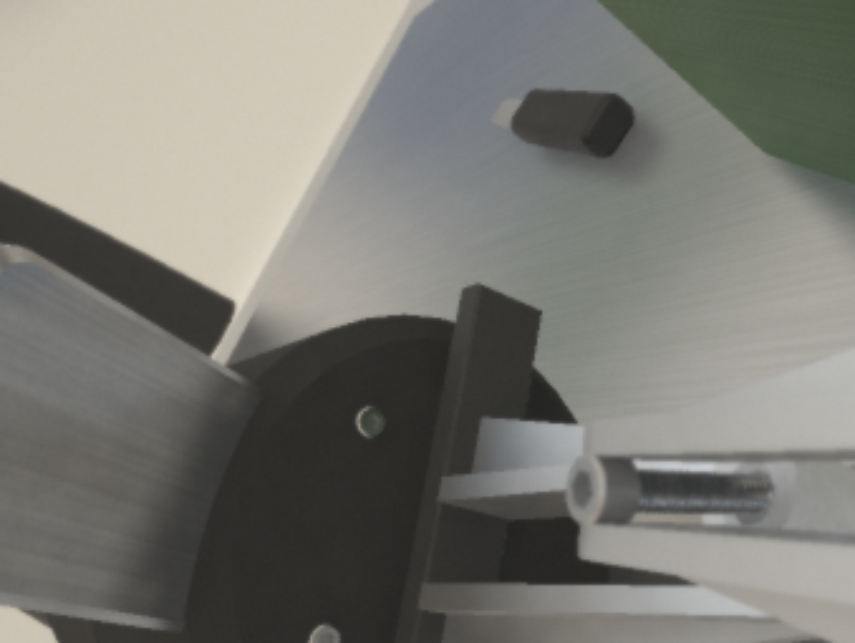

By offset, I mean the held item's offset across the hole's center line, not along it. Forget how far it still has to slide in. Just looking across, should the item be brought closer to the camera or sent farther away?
farther away
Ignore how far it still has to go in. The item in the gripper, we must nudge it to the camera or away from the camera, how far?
Away from the camera, 2.3 mm.
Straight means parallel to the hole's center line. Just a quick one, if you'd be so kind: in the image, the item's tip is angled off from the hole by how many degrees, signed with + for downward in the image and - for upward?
-13°
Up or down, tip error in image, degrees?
Up 13°
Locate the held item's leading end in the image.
(759, 494)
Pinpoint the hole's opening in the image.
(746, 495)
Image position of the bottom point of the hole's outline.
(737, 522)
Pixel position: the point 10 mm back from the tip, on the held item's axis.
(675, 492)
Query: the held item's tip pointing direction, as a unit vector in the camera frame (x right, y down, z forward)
[0.81, 0.08, 0.58]
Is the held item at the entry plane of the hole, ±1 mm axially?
yes
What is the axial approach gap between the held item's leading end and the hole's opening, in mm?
0.6 mm
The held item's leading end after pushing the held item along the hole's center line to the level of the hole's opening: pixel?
(763, 496)
